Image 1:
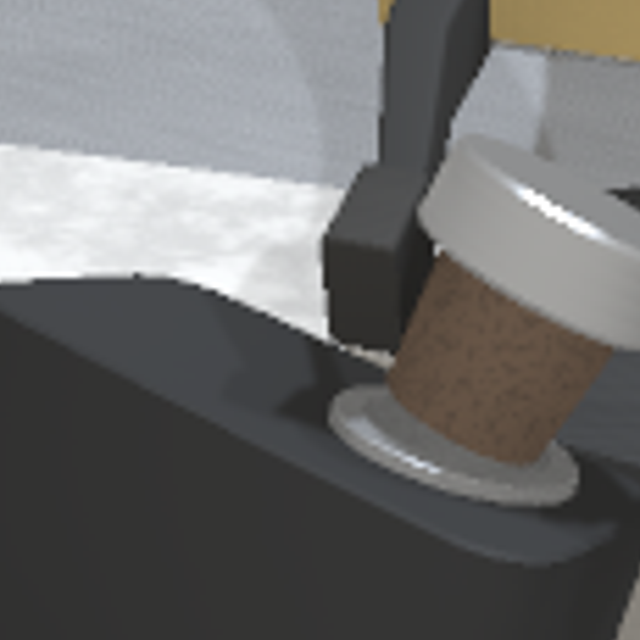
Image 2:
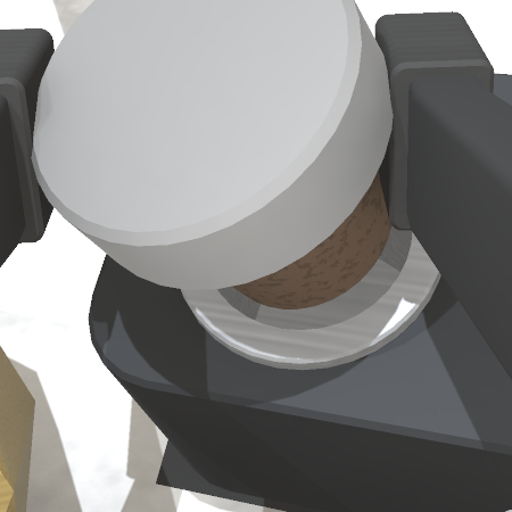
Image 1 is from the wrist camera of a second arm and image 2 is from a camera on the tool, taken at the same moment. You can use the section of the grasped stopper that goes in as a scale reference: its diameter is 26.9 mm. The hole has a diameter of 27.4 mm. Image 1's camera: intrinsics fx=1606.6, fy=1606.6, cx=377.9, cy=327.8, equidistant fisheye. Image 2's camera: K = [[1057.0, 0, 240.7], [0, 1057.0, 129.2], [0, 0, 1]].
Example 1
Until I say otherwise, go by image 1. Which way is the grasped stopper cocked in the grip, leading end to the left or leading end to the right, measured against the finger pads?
Left

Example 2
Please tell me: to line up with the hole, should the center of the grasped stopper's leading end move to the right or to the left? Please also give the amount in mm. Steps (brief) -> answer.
Leading end at (462, 417), hole at (457, 434)
Gap along the axis ≈ 2.5 mm
Pushed straight in, it lands at (457, 434)
Its miss has a component of 0.3 px to the left
Scale that way ≈ 7.22 px/mm
Offset = 0.3 / 7.22 = 0.0 mm
Answer: 0.0 mm

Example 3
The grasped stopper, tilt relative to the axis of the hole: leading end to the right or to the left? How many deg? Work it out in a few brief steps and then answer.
Leading end at (462, 417)
30 mm back along its center line: (567, 229)
If it were straight, that would be at (526, 210)
The difference has a component of 44.7 px to the right
At about 7.47 px/mm, that's 44.7 / 7.47 = 6.0 mm
Its tail end leans asin(6.0 / 30) = 12° that way, so its leading end points to the left
Answer: 12° left

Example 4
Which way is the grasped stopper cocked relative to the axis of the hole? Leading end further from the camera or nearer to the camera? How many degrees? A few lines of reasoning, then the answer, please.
If it were straight, the grasped stopper would be seen about 74° from end-on
It's seen about 73° from end-on
Its tail end leans 74 - 73 = 1° nearer to the camera, so its leading end points further from the camera
Answer: 1° further
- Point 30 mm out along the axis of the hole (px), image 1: (521, 229)
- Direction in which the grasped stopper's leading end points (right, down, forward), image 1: [-0.45, 0.85, 0.27]
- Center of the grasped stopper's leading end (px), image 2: (302, 221)
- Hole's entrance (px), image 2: (305, 230)
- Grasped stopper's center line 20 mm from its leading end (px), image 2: (239, 143)
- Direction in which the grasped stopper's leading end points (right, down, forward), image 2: [0.40, 0.50, 0.77]
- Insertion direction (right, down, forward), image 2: [0.21, 0.54, 0.81]
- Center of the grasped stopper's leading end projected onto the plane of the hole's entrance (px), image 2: (305, 230)

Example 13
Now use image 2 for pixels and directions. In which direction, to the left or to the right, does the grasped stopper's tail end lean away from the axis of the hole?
Left
